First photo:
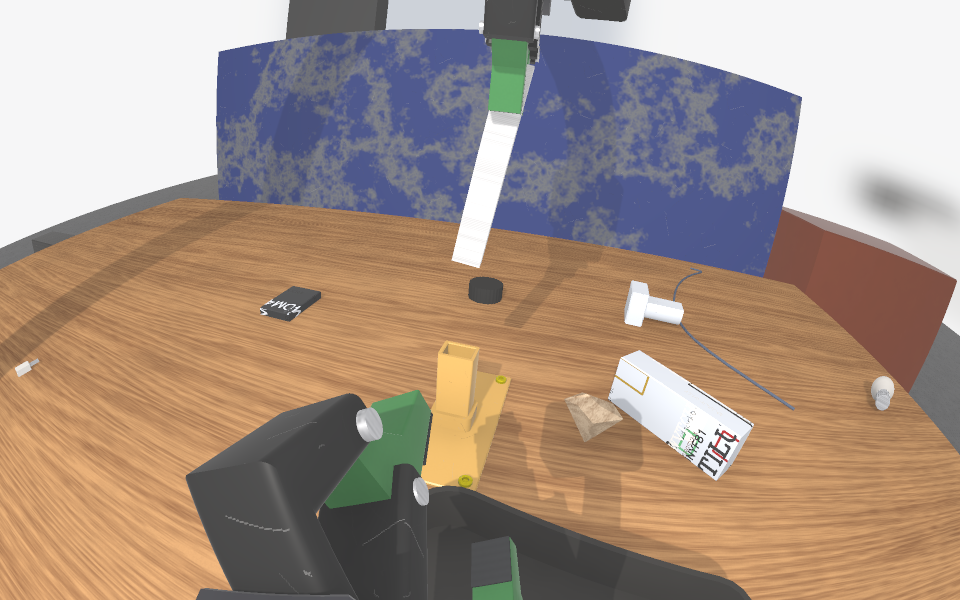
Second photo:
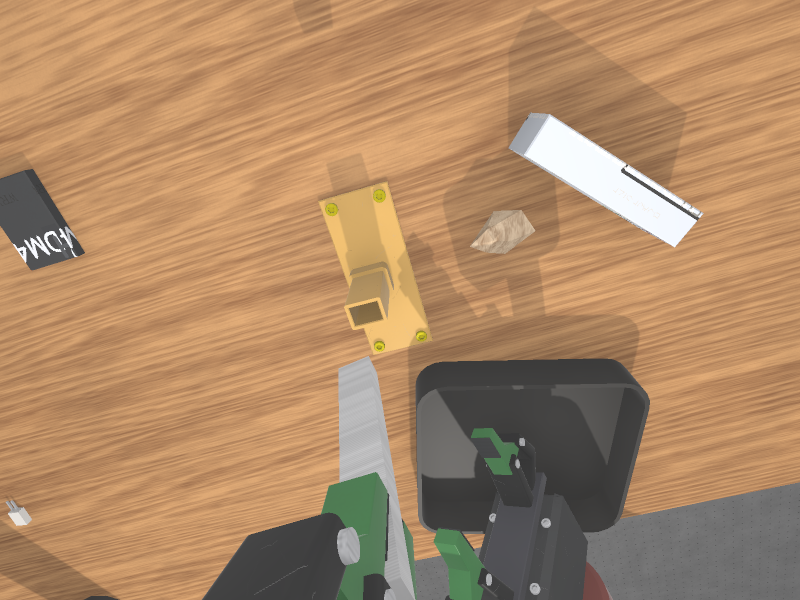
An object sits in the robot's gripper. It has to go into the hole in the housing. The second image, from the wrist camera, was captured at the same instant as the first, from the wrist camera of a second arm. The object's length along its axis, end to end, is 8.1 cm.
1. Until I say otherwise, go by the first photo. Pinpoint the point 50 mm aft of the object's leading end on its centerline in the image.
x=498, y=141
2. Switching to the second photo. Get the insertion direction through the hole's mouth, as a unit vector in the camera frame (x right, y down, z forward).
[0.01, -0.41, 0.91]
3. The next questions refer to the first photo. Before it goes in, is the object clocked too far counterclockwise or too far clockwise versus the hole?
counterclockwise
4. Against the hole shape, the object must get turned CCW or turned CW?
CW
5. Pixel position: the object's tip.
x=466, y=261
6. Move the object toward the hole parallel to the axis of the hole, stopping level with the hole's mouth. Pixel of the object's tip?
x=459, y=351
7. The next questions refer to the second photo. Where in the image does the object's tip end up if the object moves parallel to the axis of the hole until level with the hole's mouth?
x=367, y=315
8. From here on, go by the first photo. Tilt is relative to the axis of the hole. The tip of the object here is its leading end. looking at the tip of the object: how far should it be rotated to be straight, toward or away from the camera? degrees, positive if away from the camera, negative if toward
-1.8°
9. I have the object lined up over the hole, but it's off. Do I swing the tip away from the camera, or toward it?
Toward the camera.
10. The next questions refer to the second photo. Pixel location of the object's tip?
x=357, y=370
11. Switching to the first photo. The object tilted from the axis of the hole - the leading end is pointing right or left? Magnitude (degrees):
Left, 8.7°
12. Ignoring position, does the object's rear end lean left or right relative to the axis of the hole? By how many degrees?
Right, 8.7°
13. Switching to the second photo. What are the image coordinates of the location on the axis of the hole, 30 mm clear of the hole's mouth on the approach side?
x=359, y=348
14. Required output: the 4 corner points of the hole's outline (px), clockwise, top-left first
x=348, y=308, x=377, y=301, x=383, y=319, x=355, y=326
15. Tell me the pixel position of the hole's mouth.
x=365, y=314
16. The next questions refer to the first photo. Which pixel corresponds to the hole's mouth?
x=459, y=350
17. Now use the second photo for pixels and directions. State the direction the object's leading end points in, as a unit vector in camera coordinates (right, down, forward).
[-0.14, -0.37, 0.92]
